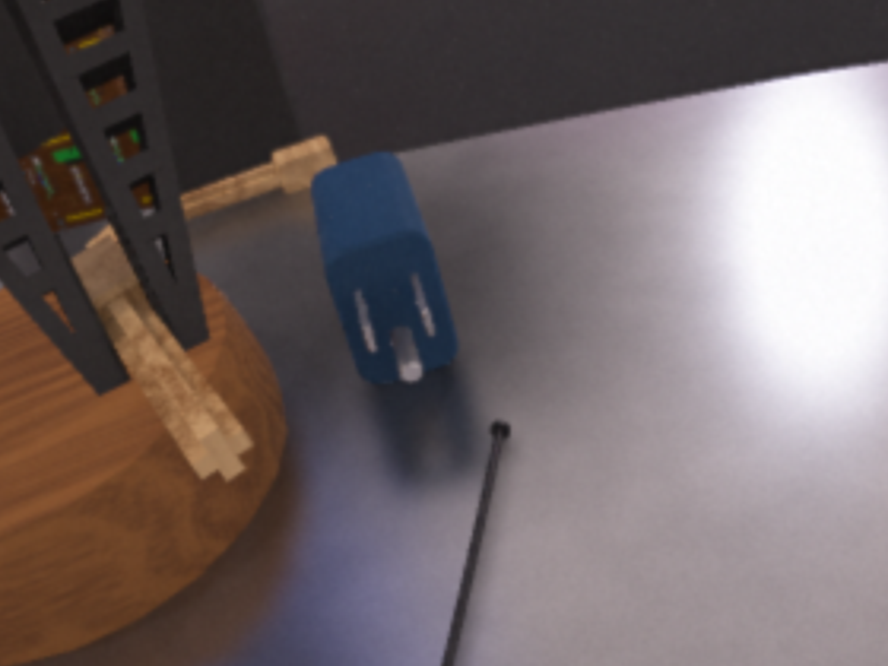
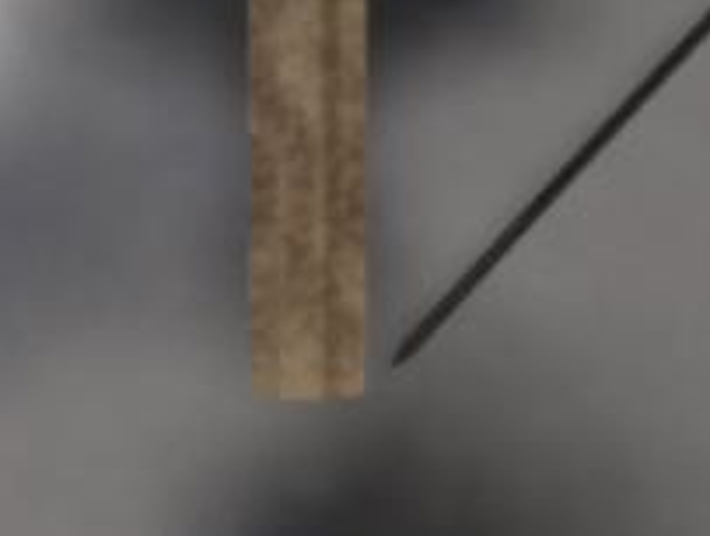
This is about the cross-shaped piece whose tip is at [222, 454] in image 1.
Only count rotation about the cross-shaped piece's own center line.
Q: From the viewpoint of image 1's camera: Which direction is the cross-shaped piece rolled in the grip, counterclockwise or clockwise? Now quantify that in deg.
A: 8 deg counterclockwise
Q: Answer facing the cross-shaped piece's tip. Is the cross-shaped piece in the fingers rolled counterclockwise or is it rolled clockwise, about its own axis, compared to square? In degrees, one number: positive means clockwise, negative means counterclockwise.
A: -8
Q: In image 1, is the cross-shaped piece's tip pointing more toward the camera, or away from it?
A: Toward
